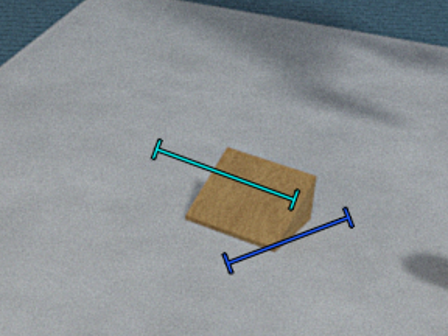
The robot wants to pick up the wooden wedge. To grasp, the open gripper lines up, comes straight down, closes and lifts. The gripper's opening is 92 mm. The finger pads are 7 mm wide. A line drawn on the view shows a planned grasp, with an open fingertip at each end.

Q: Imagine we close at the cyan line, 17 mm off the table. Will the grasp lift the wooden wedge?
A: No.
